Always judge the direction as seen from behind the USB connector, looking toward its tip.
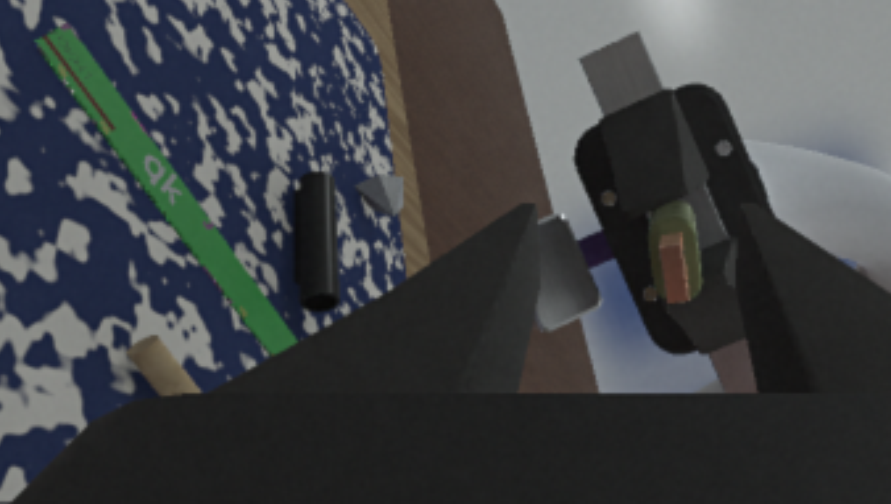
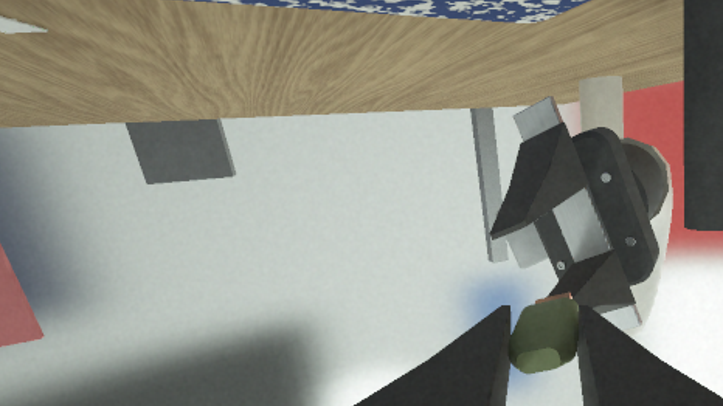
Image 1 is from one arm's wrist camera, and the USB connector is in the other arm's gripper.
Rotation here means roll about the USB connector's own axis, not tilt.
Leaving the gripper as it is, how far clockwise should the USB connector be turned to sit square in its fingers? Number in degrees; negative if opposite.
16.0

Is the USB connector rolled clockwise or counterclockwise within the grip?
counterclockwise
